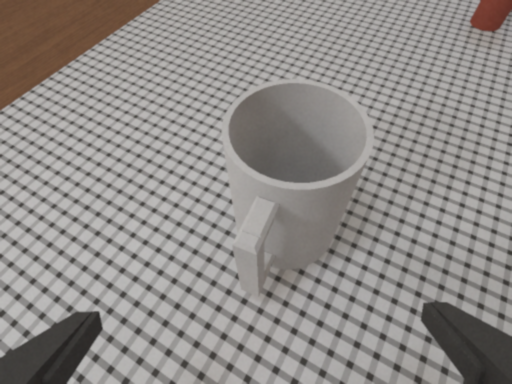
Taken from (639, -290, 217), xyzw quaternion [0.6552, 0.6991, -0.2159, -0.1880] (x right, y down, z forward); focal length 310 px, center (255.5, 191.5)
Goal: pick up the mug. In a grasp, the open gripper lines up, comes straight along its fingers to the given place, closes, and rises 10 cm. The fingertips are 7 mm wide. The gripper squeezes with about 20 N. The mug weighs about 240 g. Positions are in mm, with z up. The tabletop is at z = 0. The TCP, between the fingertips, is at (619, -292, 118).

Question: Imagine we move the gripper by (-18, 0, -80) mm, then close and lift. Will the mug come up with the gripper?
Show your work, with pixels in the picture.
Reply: Open fingertips: (176, 314) and (352, 309)
Their height above the table: 38 mm
Way in: clear.
Between the pads: nothing. They close 15 mm short of it.
Answer: No
